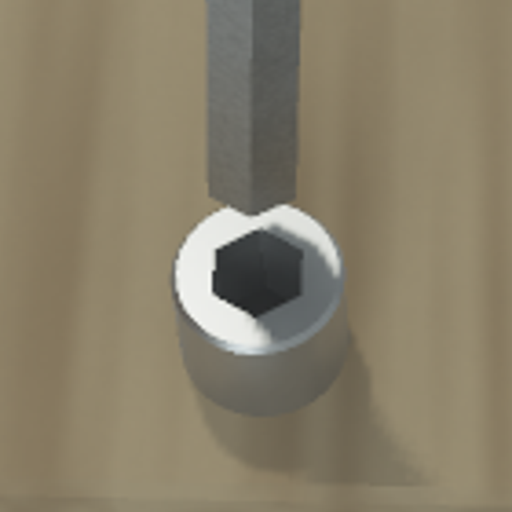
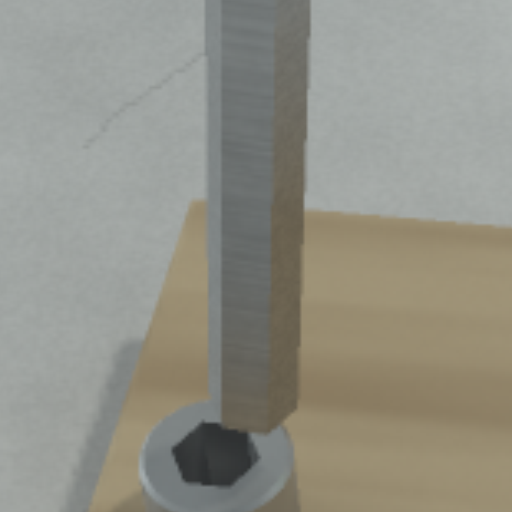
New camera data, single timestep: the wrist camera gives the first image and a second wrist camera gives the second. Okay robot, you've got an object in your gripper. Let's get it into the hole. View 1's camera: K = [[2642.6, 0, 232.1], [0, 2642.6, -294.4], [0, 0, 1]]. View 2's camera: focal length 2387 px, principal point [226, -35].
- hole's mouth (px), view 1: [257, 272]
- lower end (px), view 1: [252, 181]
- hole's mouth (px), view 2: [215, 454]
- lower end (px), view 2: [252, 403]
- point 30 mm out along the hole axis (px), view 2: [173, 146]
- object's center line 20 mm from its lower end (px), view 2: [255, 212]
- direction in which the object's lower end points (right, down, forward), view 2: [0.00, 0.75, 0.67]
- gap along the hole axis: 6 mm
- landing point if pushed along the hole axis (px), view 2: [259, 457]
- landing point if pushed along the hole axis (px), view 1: [257, 228]
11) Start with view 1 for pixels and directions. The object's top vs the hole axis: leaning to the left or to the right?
right
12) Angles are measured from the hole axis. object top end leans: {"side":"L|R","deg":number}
{"side":"R","deg":4}
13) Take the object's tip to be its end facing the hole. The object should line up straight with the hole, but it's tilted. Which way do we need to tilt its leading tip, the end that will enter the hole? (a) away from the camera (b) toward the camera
a
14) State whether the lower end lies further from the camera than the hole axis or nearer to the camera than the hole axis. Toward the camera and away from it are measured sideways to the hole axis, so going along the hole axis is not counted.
further
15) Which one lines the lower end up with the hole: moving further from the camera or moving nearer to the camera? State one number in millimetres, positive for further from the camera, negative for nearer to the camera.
-3
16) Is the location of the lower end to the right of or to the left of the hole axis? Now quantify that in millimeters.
0 mm
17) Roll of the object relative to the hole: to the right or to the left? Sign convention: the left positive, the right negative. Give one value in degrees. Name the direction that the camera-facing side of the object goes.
0
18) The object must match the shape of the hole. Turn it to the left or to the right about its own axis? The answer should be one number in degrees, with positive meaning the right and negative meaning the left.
0
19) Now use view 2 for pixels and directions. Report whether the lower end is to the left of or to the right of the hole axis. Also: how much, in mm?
3 mm right
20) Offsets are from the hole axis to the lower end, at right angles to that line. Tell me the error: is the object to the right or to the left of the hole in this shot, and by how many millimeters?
To the right, 3 millimeters
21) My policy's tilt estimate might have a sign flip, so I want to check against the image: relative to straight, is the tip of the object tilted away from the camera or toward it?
The tip is tilted away from the camera.
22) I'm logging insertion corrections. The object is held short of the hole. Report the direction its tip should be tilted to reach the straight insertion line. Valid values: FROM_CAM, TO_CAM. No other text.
TO_CAM
